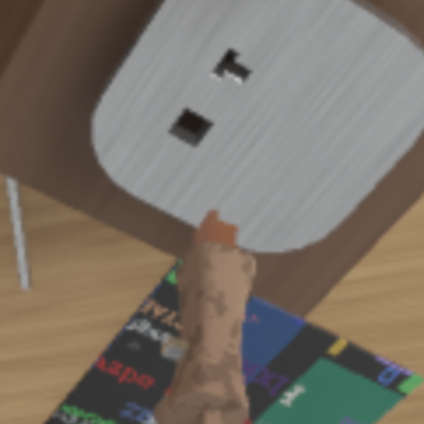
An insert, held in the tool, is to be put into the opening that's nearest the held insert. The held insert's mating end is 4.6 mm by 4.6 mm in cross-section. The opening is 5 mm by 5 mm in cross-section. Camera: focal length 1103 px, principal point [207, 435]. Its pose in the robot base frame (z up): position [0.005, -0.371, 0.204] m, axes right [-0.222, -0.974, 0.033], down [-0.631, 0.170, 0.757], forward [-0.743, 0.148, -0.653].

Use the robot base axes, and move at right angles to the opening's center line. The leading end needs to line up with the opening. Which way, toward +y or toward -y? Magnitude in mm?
-y, 3.9 mm

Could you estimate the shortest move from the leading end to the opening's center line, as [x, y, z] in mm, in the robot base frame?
[0.3, -3.9, 0.0]

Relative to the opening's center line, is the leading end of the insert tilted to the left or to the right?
Right

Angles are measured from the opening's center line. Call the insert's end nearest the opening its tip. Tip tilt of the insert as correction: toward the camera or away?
As correction, the tip should be tilted 10° away from the camera.

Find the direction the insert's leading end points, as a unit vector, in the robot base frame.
[0.16, -0.13, -0.98]

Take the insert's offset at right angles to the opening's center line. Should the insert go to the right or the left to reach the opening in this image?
The right

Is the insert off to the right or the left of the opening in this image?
The left

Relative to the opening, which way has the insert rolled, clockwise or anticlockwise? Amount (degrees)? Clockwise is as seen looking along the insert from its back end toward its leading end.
Can't tell exactly from this view: somewhere between 11° clockwise and 19° anticlockwise. A closer look or another angle would help.

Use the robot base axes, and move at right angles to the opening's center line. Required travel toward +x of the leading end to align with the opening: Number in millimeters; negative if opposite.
0.3

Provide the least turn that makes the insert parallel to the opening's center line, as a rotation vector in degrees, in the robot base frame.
[8, 9, 0]
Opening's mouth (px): [234, 69]
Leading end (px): [218, 224]
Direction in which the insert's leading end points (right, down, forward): [0.06, -0.86, 0.50]
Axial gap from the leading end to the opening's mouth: 35.5 mm
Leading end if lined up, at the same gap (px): [247, 216]
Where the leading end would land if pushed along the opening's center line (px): [209, 76]
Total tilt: 12°
